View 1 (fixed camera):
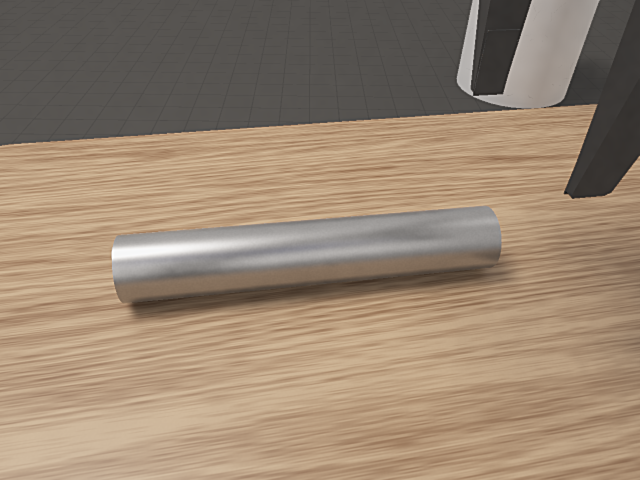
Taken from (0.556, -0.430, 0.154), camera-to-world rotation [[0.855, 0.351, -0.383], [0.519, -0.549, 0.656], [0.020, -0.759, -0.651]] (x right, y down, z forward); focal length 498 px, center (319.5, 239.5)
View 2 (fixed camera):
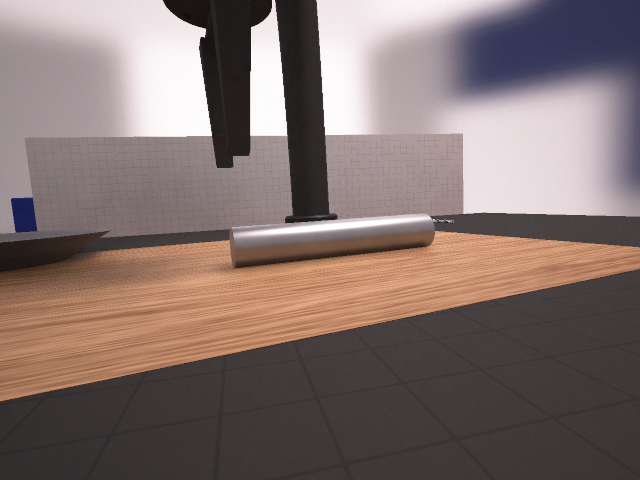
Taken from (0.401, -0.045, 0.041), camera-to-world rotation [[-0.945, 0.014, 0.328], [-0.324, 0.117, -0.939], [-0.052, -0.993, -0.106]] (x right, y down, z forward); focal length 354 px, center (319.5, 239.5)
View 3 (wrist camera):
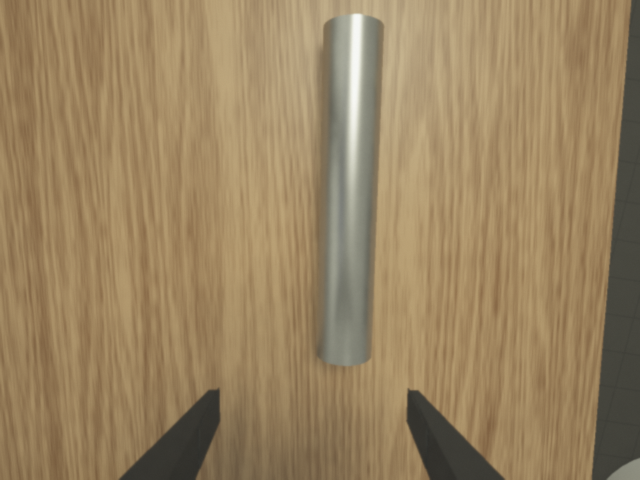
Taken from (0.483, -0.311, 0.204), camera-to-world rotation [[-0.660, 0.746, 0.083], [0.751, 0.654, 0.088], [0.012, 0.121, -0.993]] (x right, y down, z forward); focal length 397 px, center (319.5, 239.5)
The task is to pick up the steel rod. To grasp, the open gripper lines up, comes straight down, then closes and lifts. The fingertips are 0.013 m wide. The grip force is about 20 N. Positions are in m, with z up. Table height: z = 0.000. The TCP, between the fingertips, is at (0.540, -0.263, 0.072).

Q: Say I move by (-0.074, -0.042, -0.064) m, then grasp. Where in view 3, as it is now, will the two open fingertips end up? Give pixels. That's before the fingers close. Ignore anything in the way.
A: (280, 173) and (415, 174)

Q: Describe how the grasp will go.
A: It's held firmly, and lifts cleanly.
